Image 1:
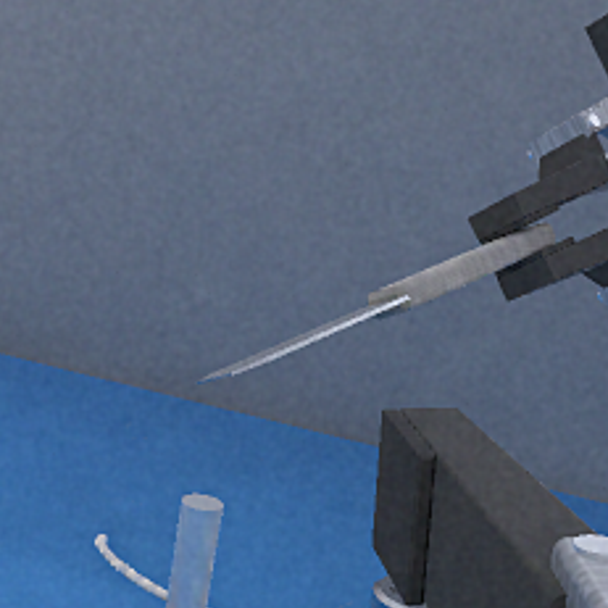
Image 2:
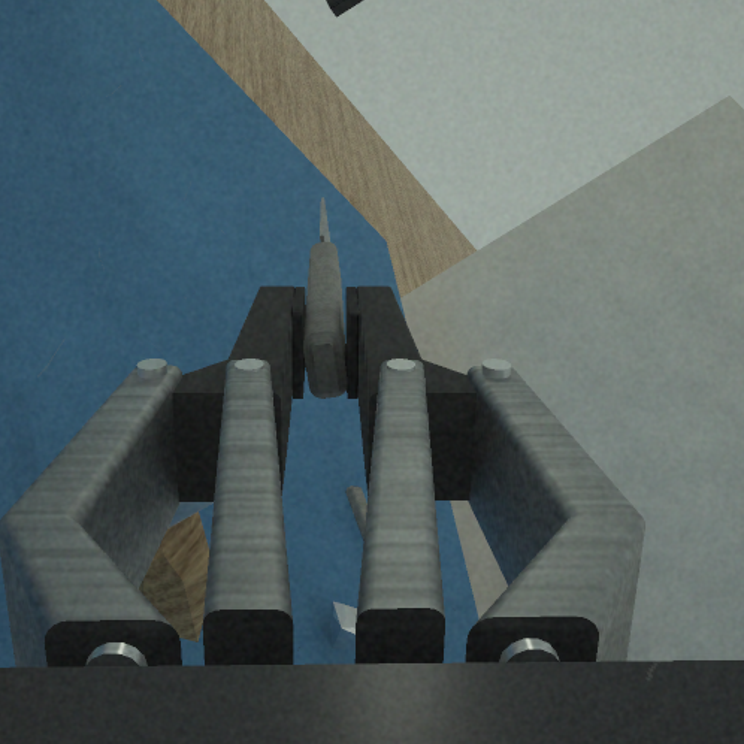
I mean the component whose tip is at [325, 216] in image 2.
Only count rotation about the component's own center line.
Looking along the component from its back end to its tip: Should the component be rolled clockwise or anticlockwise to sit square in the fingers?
clockwise

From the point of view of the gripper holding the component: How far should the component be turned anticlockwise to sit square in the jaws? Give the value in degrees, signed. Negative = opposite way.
-8.1
